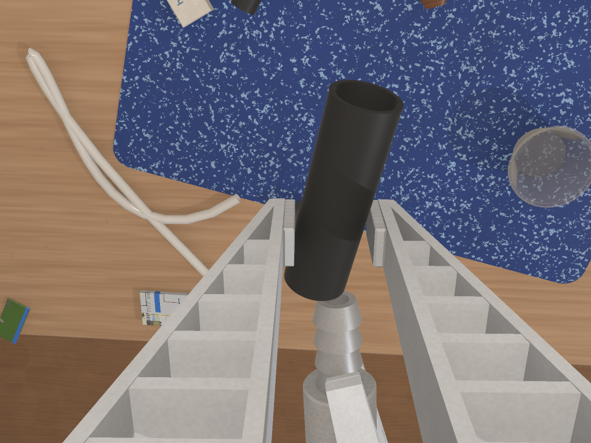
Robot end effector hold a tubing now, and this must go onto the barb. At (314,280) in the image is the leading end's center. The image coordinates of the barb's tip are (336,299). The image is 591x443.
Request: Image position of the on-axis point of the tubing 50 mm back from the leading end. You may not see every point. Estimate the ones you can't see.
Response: (363,104)

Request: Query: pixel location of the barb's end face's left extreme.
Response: (317,299)

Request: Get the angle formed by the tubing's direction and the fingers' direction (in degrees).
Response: 79°

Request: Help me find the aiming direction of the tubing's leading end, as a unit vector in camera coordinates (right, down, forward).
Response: [-0.19, 0.80, 0.56]

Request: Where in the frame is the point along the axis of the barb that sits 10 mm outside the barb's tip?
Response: (335,265)

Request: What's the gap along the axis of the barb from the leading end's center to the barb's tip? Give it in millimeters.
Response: 8 mm

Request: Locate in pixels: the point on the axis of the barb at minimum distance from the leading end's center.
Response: (335,272)

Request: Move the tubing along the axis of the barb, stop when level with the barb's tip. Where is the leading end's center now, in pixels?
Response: (315,307)

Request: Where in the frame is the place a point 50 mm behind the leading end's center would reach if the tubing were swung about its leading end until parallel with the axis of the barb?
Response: (305,84)

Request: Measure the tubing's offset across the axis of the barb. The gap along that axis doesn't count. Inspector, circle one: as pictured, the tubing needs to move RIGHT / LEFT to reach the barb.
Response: Right

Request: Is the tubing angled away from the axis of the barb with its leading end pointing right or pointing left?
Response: Left

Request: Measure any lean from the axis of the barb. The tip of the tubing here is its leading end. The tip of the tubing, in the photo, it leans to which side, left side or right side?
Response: left

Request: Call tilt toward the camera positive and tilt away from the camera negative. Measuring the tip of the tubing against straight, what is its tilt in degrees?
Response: -14°

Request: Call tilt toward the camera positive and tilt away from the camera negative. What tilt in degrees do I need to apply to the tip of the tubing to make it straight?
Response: +14°

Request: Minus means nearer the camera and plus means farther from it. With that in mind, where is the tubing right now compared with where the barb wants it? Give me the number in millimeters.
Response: -4 mm

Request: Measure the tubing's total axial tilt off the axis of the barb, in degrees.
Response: 20°
